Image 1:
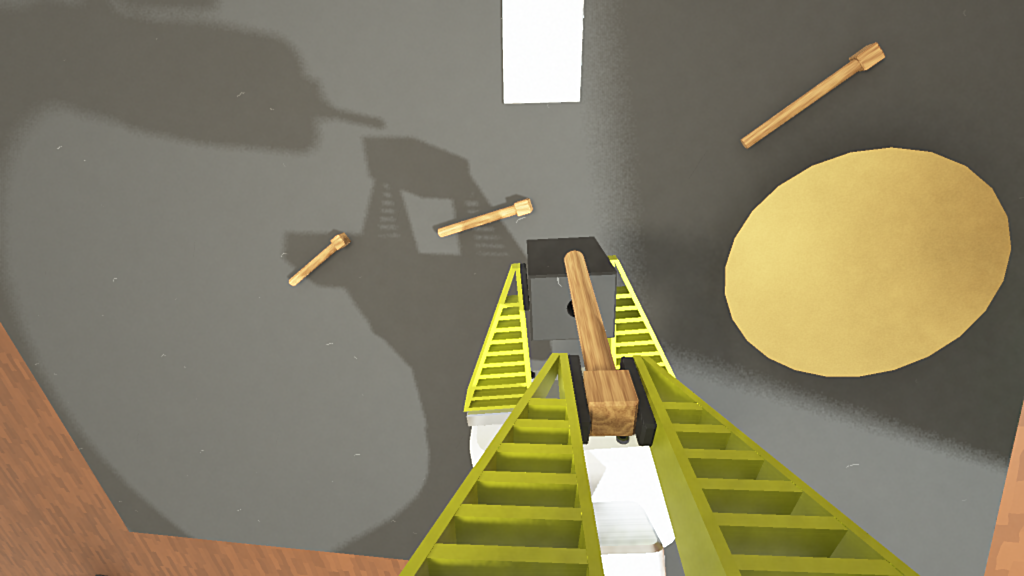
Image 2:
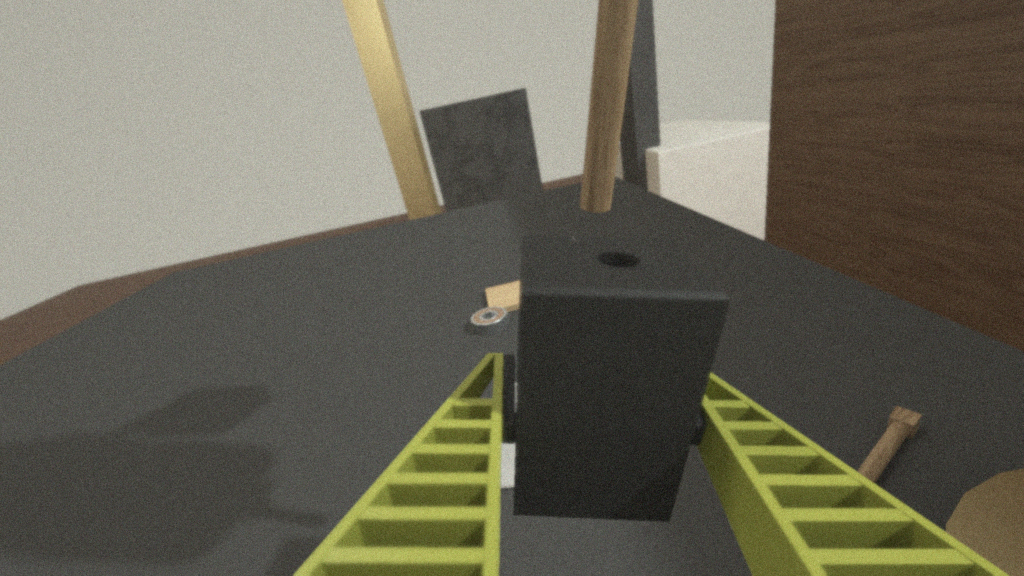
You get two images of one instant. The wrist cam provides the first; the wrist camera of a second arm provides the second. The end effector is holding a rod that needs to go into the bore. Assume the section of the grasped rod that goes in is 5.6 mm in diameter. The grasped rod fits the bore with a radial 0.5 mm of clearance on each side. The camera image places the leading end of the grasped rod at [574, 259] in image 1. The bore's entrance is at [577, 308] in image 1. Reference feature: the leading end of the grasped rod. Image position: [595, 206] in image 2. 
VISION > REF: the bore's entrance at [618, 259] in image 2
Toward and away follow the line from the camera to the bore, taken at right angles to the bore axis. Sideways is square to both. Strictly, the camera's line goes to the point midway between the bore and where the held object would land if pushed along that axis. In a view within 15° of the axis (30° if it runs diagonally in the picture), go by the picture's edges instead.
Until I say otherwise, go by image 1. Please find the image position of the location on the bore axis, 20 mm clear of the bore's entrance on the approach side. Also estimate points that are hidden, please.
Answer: [586, 338]
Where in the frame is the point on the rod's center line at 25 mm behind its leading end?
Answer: [584, 303]
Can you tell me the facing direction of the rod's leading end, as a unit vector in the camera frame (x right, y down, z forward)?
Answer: [0.03, -0.48, 0.88]
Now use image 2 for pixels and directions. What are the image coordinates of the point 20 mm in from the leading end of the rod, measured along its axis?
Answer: [608, 88]
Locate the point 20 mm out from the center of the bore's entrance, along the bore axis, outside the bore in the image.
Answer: [637, 118]
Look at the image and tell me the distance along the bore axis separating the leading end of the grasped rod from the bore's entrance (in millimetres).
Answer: 3.7
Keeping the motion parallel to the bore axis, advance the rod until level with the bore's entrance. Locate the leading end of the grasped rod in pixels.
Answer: [593, 225]
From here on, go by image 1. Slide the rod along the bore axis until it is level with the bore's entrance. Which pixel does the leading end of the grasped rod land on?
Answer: [572, 255]
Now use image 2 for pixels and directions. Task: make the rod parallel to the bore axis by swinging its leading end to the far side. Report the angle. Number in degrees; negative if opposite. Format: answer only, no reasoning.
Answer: -8
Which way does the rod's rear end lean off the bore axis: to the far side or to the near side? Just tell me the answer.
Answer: near side
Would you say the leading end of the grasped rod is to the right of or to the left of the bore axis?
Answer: left
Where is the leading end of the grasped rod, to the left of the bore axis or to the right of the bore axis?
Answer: left
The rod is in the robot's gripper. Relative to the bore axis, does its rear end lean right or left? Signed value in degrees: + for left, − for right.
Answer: -1
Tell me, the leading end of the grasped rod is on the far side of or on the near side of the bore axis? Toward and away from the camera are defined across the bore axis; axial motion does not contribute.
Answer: far side
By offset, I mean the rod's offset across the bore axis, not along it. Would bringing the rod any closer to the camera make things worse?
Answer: No
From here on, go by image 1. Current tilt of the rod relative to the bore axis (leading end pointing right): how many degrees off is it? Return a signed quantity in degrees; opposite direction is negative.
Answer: 3
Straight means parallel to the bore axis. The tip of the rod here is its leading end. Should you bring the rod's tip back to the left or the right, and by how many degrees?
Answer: The left, 3°
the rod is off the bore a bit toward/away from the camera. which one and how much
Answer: toward, 16.8 mm
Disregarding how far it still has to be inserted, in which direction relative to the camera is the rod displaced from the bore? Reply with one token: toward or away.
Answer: toward
